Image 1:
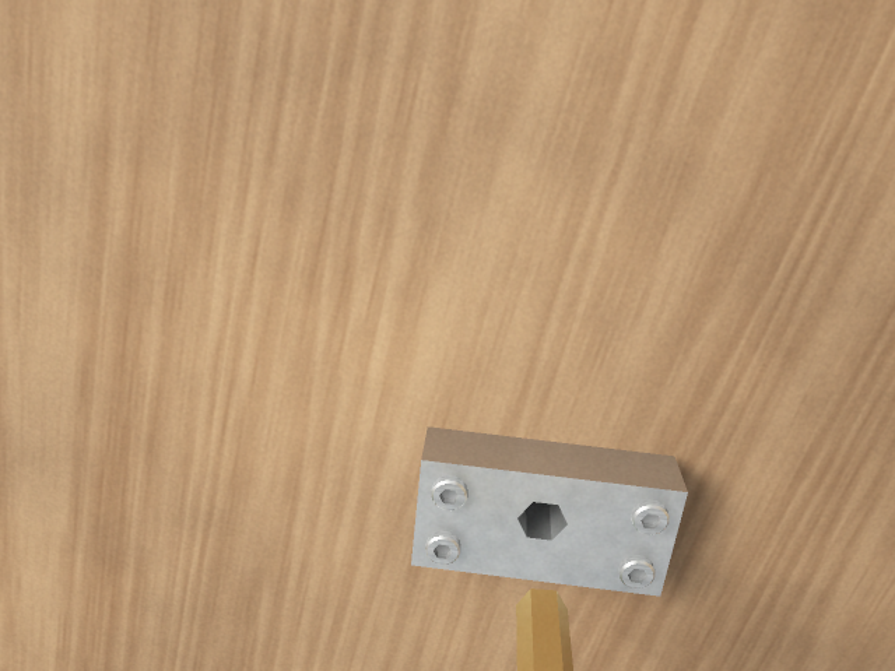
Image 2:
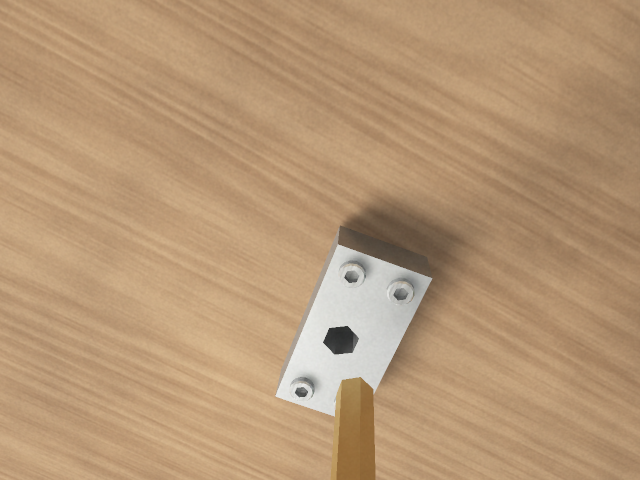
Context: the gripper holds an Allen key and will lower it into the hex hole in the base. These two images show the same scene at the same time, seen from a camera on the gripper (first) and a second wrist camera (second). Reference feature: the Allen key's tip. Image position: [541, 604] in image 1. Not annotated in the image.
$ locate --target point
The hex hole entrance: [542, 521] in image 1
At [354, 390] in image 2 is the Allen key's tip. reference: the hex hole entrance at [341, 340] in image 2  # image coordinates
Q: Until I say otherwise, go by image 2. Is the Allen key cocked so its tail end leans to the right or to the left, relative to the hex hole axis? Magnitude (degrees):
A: 0°
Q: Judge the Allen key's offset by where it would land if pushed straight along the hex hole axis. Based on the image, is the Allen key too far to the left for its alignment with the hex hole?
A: No
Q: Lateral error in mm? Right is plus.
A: 3.6 mm
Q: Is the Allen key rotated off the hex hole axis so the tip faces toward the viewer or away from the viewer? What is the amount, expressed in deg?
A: 0°
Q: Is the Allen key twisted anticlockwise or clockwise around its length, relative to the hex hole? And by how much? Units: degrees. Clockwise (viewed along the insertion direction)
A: anticlockwise, 4°
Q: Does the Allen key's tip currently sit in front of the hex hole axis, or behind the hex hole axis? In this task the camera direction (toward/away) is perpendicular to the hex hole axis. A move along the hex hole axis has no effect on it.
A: behind
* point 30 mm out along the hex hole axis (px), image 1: [551, 652]
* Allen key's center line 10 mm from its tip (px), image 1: [544, 653]
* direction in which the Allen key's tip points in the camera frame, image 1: [0.07, -0.40, 0.92]
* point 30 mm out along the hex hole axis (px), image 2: [335, 428]
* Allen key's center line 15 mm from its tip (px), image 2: [353, 440]
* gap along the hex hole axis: 16.4 mm
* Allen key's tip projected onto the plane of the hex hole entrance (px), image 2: [355, 346]
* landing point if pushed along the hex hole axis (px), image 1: [537, 538]
